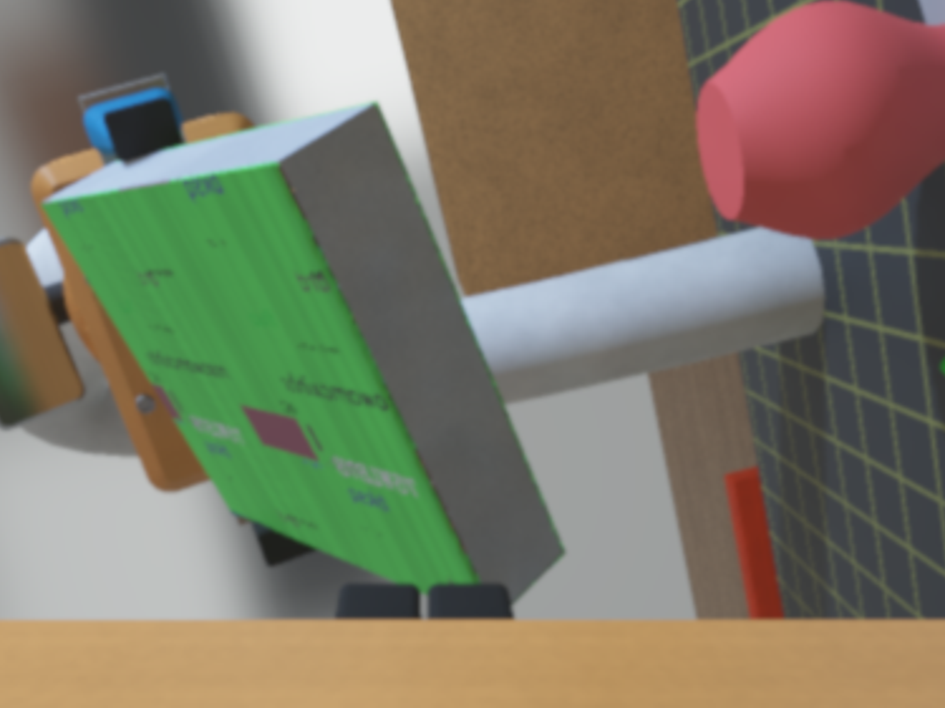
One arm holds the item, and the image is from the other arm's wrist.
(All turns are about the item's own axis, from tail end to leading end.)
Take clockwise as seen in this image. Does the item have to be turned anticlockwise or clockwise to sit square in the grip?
Clockwise
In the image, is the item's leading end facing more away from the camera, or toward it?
Toward
